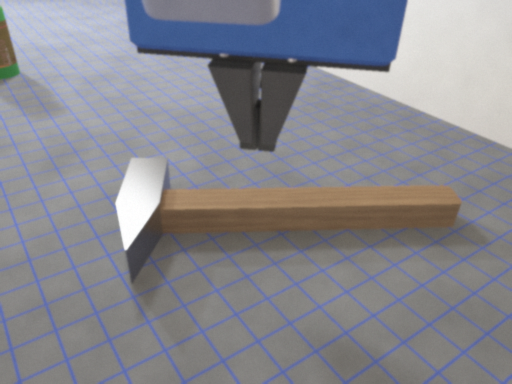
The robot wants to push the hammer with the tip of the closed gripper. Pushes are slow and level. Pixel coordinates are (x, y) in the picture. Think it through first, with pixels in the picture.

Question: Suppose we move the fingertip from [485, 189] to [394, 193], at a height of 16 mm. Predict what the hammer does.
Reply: Center of mass: [163, 205]
Looking along the push, its line passes 1 mm left of the center of mass.
That leaves almost no lever to turn it.
Answer: It slides along with almost no turn.
